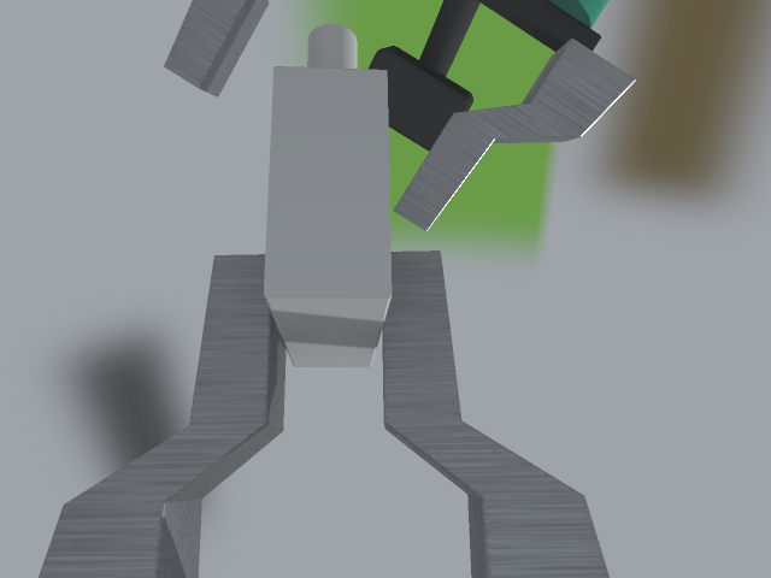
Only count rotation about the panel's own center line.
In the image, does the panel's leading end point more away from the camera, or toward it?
away

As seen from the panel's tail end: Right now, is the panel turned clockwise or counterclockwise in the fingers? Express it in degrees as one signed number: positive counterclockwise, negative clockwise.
-5.0

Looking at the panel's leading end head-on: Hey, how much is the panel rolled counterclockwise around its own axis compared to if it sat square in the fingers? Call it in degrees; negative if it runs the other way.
5.0

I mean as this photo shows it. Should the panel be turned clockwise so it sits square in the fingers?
no

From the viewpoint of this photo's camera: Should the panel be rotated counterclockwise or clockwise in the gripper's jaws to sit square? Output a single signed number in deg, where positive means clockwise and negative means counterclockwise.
-5.0
